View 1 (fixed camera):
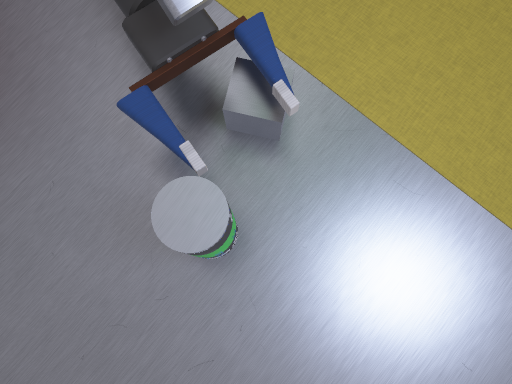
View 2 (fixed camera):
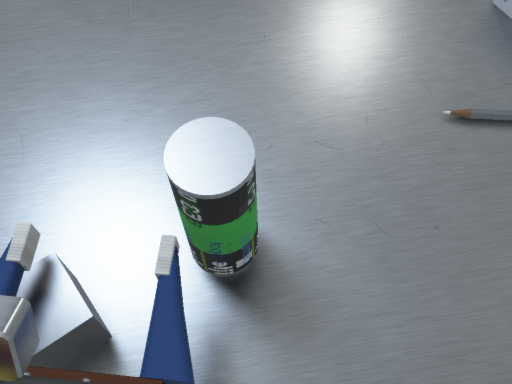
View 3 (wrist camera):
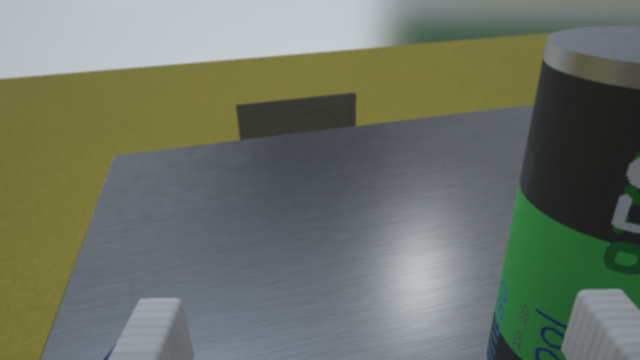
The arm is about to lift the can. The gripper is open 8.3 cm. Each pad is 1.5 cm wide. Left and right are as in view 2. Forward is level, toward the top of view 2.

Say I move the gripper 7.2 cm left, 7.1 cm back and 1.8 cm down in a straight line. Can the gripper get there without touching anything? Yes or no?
Yes
